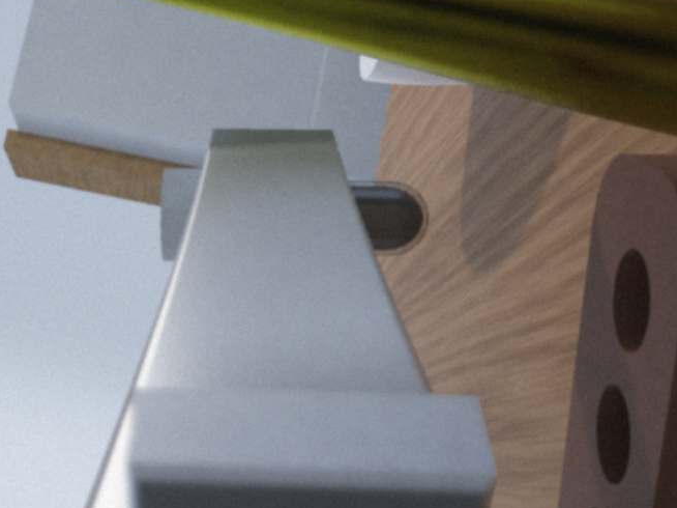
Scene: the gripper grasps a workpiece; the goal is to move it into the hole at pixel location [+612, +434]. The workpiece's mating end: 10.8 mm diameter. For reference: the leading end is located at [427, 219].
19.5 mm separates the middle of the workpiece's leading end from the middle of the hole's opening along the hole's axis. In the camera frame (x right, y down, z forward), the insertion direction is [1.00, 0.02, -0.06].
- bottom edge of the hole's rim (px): [611, 484]
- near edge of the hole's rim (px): [630, 440]
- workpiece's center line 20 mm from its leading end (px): [287, 216]
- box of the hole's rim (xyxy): [596, 383, 630, 485]
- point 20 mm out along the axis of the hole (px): [447, 429]
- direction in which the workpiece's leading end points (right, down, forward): [1.00, 0.02, -0.06]
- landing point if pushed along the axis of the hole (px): [566, 221]
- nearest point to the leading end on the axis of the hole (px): [451, 429]
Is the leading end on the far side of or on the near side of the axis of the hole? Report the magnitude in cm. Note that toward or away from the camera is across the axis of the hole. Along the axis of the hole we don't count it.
far side, 2.04 cm
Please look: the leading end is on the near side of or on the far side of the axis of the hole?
far side
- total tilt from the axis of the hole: 0 degrees
